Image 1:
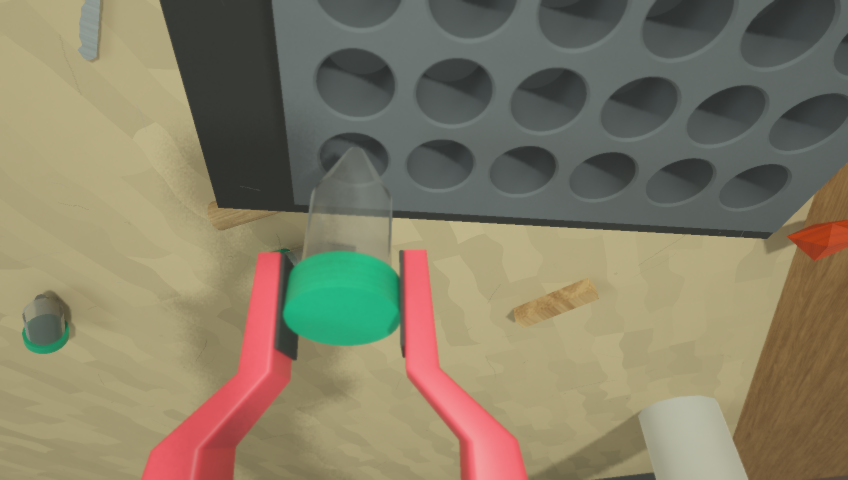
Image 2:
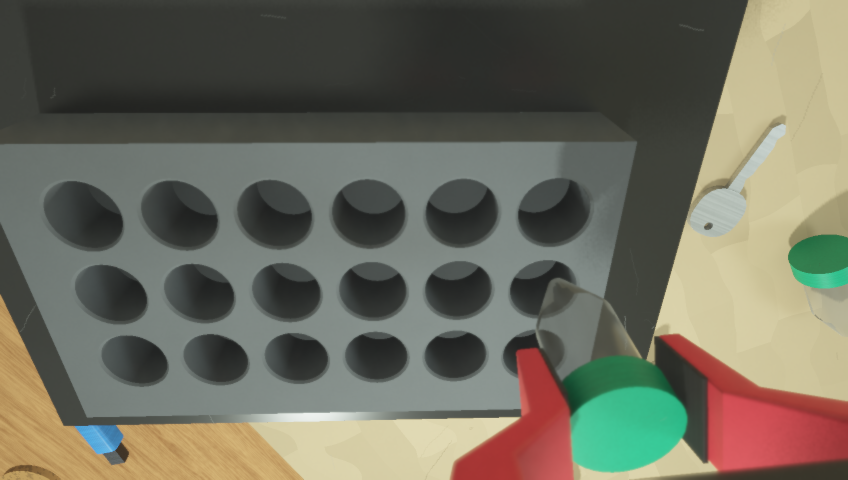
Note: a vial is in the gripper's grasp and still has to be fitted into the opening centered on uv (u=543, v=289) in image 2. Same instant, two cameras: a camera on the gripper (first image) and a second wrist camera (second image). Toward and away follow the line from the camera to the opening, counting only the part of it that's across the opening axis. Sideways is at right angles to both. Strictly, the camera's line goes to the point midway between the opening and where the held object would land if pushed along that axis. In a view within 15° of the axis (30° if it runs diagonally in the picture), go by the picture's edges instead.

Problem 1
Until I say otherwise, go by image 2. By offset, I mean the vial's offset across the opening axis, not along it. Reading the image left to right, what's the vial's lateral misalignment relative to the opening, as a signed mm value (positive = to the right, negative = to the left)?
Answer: +4 mm
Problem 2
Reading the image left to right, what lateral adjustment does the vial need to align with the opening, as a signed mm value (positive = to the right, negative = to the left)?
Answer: -4 mm
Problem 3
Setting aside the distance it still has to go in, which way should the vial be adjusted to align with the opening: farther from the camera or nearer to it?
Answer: Farther
